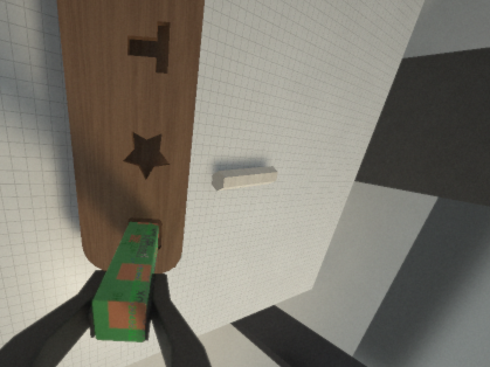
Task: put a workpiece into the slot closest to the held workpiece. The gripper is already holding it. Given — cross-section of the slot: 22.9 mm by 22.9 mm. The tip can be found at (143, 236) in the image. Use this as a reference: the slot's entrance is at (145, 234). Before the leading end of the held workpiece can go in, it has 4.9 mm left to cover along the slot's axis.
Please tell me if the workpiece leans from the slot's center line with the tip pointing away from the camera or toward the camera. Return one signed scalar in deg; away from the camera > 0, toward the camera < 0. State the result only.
0
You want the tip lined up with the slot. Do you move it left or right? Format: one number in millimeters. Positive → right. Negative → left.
+1
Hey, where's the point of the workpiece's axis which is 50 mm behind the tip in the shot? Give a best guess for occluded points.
(132, 275)
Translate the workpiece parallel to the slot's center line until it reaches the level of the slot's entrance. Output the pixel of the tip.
(144, 233)
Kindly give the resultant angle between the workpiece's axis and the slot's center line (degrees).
0°
